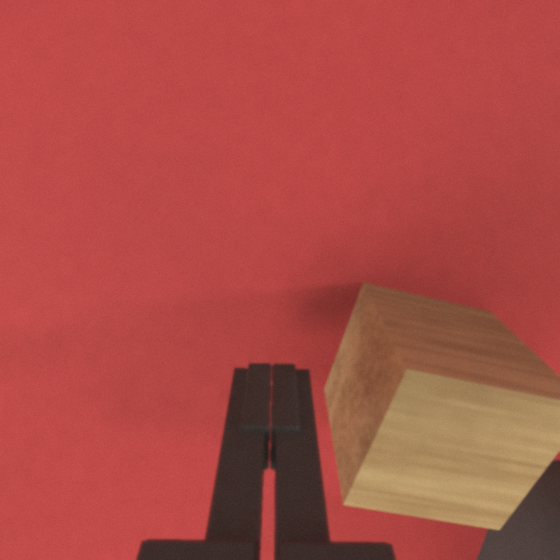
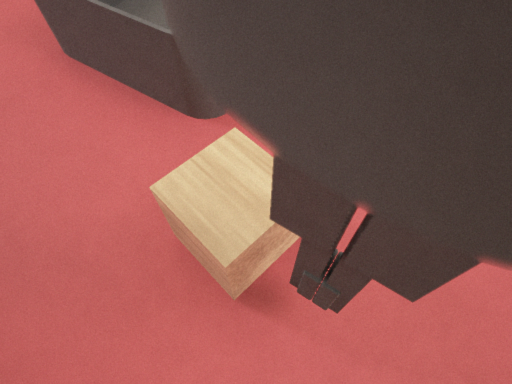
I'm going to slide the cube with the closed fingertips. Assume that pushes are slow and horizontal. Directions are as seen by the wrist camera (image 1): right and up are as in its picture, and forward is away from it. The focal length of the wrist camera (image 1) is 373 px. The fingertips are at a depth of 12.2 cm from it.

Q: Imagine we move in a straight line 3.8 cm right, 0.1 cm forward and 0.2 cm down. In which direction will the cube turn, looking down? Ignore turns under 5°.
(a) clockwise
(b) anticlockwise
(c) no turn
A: a

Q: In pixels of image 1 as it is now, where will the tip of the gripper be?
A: (388, 386)

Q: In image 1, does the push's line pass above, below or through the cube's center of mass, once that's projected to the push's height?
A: Above it

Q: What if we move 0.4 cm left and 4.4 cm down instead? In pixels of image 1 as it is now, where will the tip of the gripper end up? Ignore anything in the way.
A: (258, 518)

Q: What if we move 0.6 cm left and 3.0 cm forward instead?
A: (258, 362)
